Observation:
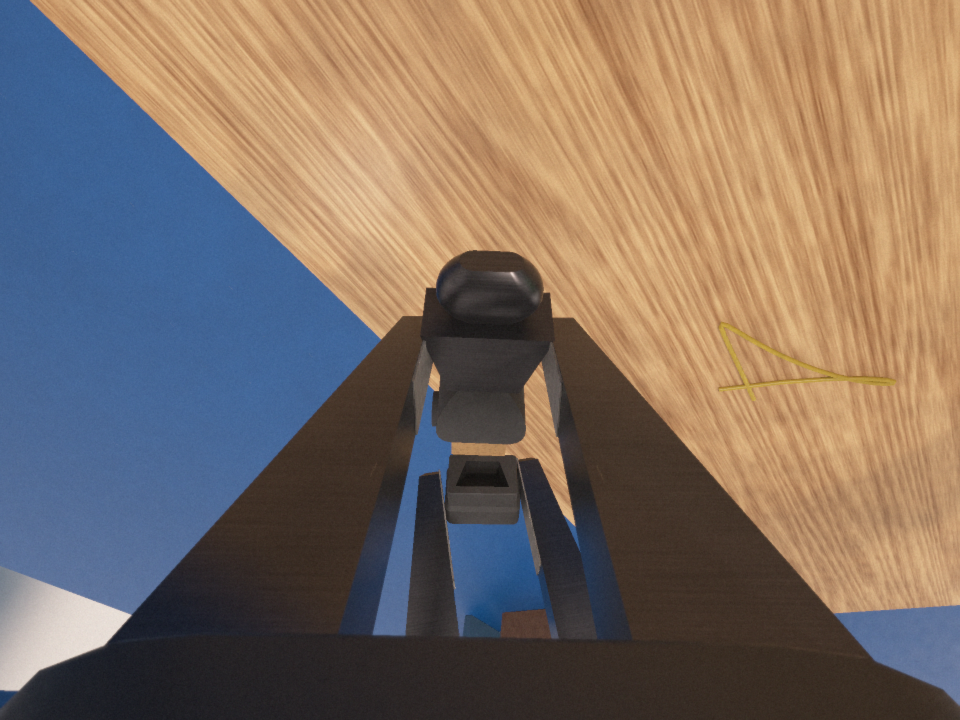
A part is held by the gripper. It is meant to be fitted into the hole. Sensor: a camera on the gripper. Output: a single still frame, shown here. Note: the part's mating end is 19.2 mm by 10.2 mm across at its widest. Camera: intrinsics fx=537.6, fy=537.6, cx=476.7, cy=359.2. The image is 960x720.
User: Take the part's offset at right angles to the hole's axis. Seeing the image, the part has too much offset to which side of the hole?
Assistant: The left
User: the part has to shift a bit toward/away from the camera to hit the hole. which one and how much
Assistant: toward, 6 mm
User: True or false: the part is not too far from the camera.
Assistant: False
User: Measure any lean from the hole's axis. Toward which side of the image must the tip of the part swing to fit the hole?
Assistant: Right
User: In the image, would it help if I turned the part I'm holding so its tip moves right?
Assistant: Yes
